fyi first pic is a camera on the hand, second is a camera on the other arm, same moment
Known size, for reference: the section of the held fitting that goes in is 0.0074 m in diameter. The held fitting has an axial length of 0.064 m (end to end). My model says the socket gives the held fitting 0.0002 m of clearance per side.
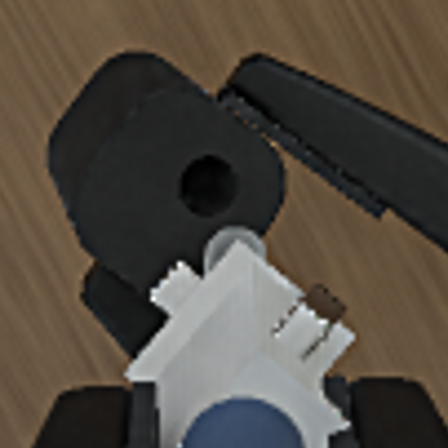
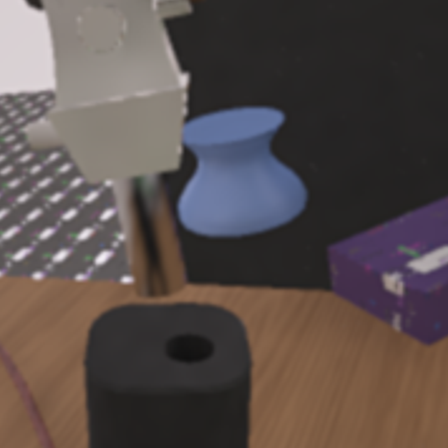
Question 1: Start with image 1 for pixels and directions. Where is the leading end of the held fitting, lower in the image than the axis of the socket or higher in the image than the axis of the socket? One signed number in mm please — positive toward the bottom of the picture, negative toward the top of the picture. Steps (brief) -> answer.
Tip at (235, 257), socket at (208, 186)
Gap along the axis ≈ 12.3 mm
Pushed straight in, it lands at (213, 229)
Its miss has a component of 43.5 px toward the bottom of the picture
Scale that way ≈ 7.89 px/mm
Offset = 43.5 / 7.89 = 5.5 mm
=> 5.5

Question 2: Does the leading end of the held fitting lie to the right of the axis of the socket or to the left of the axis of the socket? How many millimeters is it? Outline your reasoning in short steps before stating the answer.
Tip at (235, 257), socket at (208, 186)
Gap along the axis ≈ 12.3 mm
Pushed straight in, it lands at (213, 229)
Its miss has a component of 5.2 px right
Scale that way ≈ 7.68 px/mm
Offset = 5.2 / 7.68 = 0.7 mm
=> 0.7 mm right

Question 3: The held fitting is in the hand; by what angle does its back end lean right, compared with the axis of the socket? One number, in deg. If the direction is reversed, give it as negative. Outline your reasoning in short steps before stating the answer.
Tip at (235, 257)
30 mm back along its center line: (239, 365)
If it were straight, that would be at (306, 344)
The difference has a component of 64.8 px left
At about 10.01 px/mm, that's 64.8 / 10.01 = 6.5 mm
Its back end leans asin(6.5 / 30) = 13° that way, so its tip points right
=> -13

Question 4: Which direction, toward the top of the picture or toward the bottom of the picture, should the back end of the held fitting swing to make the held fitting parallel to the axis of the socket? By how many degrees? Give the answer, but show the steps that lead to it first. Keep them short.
Tip at (235, 257)
30 mm back along its center line: (239, 365)
If it were straight, that would be at (306, 344)
The difference has a component of 18.3 px toward the bottom of the picture
At about 10.4 px/mm, that's 18.3 / 10.4 = 1.8 mm
Its back end leans asin(1.8 / 30) = 3° that way, so its tip points toward the top of the picture
=> 3° up
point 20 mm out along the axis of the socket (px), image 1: (245, 227)
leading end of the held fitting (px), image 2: (161, 288)
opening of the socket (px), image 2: (188, 348)
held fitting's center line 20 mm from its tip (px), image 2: (132, 149)
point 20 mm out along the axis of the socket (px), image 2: (189, 225)
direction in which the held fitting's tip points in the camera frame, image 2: [0.19, 0.95, 0.23]
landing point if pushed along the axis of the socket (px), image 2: (162, 363)
